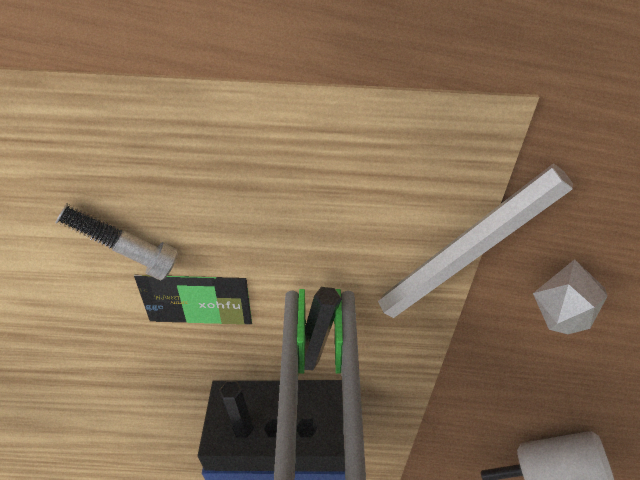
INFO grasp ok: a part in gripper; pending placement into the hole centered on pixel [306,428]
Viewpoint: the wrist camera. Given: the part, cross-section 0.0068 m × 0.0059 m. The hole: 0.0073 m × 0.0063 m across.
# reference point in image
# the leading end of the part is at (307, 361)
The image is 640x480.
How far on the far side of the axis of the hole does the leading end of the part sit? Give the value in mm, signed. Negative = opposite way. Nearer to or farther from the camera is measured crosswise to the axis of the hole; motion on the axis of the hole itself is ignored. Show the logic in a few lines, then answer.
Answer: Leading end at (307, 361), hole at (306, 428)
Gap along the axis ≈ 32.8 mm
Pushed straight in, it lands at (314, 416)
Its miss has a component of 10.0 px away from the camera
Scale that way ≈ 2.85 px/mm
Offset = 10.0 / 2.85 = 3.5 mm
=> +3.5
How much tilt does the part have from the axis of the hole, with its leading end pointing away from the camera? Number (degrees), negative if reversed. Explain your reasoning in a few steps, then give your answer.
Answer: Leading end at (307, 361)
30 mm back along its center line: (326, 301)
If it were straight, that would be at (298, 293)
The difference has a component of 9.9 px towards the camera
At about 3.11 px/mm, that's 9.9 / 3.11 = 3.2 mm
Its tail end leans asin(3.2 / 30) = 6° that way, so its leading end points away from the camera
=> +6
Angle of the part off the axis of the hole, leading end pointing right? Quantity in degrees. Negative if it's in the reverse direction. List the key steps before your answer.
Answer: Leading end at (307, 361)
30 mm back along its center line: (326, 301)
If it were straight, that would be at (298, 293)
The difference has a component of 26.7 px right
At about 4.03 px/mm, that's 26.7 / 4.03 = 6.6 mm
Its tail end leans asin(6.6 / 30) = 13° that way, so its leading end points left
=> -13
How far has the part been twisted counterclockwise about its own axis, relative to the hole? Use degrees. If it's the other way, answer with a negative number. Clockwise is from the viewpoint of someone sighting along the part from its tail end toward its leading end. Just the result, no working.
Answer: +2
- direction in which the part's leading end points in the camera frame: [-0.18, 0.66, 0.73]
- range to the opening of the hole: 18.3 cm
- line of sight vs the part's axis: 30 deg
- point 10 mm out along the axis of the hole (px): (304, 413)
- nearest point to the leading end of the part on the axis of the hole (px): (297, 373)
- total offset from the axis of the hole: 4.8 mm
